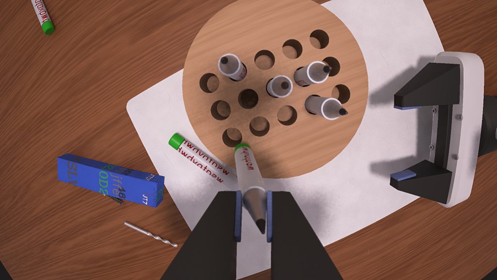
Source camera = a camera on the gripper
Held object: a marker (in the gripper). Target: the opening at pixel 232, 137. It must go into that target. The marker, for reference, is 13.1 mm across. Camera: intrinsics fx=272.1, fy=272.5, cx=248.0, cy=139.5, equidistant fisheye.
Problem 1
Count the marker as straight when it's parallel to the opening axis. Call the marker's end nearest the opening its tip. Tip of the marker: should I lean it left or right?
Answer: Right.
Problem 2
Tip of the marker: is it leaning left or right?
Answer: Left.
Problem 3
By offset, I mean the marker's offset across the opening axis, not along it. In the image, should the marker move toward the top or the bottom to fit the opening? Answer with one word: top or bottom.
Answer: top
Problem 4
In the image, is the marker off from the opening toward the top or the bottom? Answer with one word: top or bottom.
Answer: bottom
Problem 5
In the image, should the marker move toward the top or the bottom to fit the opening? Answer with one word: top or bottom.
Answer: top
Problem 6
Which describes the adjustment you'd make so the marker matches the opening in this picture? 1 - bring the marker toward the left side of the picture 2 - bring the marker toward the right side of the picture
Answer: 1
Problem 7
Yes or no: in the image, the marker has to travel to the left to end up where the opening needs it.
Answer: Yes
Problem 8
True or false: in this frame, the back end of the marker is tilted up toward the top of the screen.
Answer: False
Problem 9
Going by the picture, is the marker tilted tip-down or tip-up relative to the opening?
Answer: tip-up
